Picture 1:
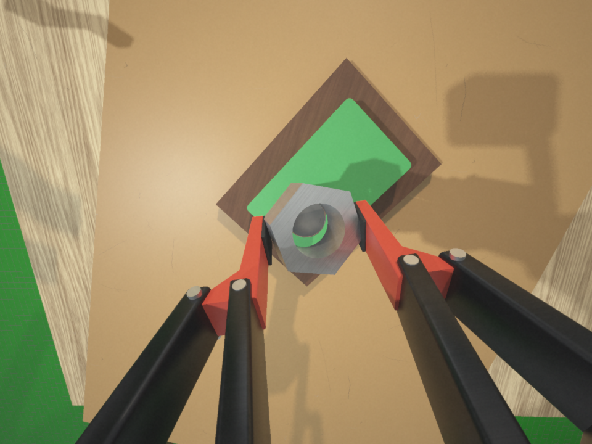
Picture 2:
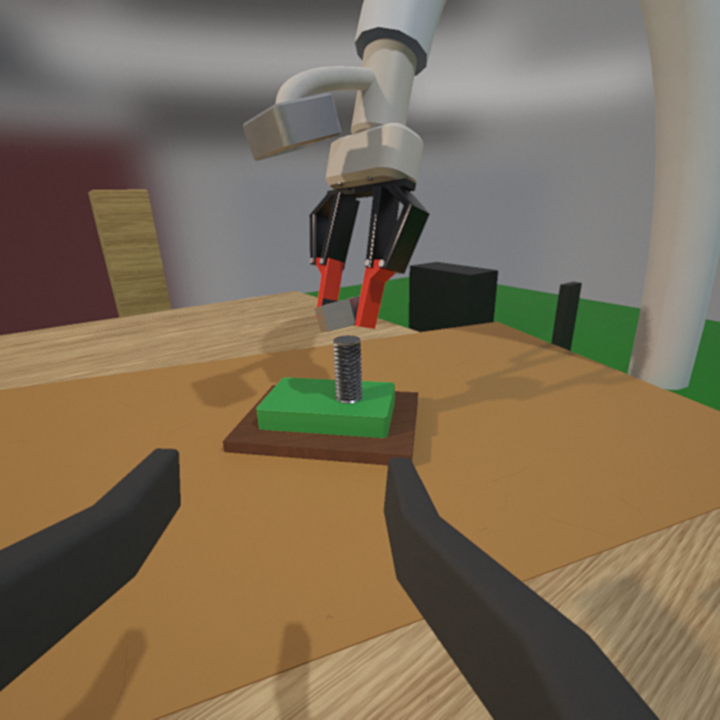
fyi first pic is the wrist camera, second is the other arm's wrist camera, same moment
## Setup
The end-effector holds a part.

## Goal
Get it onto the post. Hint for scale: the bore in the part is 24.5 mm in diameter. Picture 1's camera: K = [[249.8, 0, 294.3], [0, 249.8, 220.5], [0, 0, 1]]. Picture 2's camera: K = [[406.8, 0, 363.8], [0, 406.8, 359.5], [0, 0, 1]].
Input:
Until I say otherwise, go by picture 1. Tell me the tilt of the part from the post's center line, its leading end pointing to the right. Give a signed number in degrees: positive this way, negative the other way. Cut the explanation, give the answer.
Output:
-17
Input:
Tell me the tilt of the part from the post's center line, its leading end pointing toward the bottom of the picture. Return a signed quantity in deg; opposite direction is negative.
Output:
+5
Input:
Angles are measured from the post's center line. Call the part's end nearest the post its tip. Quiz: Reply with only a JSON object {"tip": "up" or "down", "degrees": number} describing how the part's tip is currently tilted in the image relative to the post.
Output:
{"tip": "down", "degrees": 5}
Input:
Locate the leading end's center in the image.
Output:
[305, 223]
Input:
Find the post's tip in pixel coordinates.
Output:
[305, 218]
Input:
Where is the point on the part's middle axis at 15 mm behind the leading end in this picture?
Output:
[315, 229]
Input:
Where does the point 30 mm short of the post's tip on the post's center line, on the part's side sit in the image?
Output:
[305, 233]
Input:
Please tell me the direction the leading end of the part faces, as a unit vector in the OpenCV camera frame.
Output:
[-0.26, -0.15, 0.95]
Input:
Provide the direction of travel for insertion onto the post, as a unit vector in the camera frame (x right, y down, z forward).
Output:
[0.04, -0.24, 0.97]
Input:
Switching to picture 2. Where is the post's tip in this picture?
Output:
[346, 339]
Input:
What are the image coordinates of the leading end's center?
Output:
[346, 325]
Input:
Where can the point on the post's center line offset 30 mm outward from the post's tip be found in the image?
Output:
[345, 303]
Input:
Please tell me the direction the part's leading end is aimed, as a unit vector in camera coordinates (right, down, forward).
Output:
[0.26, 0.95, 0.16]
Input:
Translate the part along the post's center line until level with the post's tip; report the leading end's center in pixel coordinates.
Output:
[346, 339]
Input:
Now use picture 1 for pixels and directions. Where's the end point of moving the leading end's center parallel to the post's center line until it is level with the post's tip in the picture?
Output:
[305, 218]
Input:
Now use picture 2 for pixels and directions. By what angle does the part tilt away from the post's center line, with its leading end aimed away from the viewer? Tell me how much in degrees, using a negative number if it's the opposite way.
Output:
-12
